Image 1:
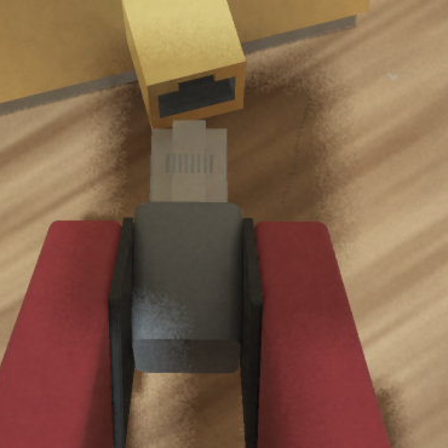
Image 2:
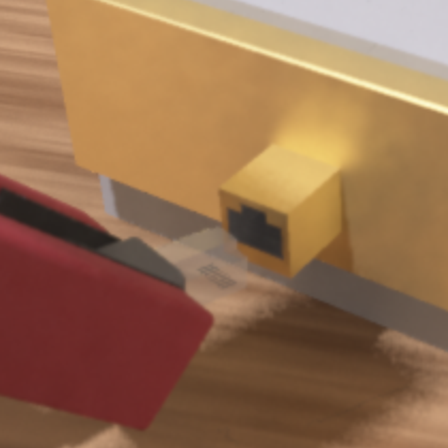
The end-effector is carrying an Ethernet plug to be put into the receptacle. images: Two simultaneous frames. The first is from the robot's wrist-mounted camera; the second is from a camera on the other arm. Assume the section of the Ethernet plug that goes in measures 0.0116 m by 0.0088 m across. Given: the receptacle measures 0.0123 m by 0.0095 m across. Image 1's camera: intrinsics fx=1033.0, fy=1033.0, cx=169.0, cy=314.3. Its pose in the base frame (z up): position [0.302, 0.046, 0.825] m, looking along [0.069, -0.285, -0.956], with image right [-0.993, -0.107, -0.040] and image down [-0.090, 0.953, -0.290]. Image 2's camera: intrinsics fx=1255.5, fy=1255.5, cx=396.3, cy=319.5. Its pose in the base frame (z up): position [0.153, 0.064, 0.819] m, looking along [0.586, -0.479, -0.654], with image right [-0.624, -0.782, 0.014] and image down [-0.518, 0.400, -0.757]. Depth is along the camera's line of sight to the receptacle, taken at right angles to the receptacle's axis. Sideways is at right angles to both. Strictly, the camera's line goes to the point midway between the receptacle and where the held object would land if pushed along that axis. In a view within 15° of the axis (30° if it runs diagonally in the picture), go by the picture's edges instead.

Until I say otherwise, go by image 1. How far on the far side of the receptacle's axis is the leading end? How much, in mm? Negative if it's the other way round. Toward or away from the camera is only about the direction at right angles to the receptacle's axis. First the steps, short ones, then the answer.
Image 1: leading end at [189, 139], receptacle at [197, 97]
Image 2: leading end at [227, 257], receptacle at [255, 233]
Let g be the gap along the axis, d the offset away from image 1's camera, and s the offset to the right in image 1
s ≈ -3.0 mm
In image 1 it looks 5.9 mm out along the axis: 0.88 g + 0.47 d = 5.9
In image 2 it looks 0.0 mm across the axis (down is positive): 0.72 d + 0.69 s = 0.0
Solving: g = 5.2 mm, d = 2.9 mm
So: 2.9
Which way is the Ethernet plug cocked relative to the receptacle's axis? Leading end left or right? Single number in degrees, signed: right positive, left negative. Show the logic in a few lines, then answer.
Leading end at [189, 139]
30 mm back along its center line: [187, 313]
If it were straight, that would be at [240, 316]
The difference has a component of 49.5 px left
At about 6.8 px/mm, that's 49.5 / 6.8 = 7.3 mm
Its tail end leans asin(7.3 / 30) = 14° that way, so its leading end points right
So: 14
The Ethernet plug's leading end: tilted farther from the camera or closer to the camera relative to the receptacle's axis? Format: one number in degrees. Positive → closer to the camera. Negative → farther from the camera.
-9
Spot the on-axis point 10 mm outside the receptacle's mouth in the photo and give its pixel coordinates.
[213, 154]
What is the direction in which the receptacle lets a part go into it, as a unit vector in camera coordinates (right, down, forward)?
[-0.25, -0.92, 0.29]
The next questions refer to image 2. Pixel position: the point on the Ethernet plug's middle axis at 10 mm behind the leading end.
[183, 275]
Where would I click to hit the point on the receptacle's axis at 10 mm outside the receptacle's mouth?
[221, 262]
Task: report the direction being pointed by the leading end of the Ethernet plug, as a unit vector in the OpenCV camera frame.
[0.71, -0.34, 0.61]
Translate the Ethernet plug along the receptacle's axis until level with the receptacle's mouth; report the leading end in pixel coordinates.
[244, 242]
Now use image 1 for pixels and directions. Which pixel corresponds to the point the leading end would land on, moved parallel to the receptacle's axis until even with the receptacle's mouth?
[181, 111]
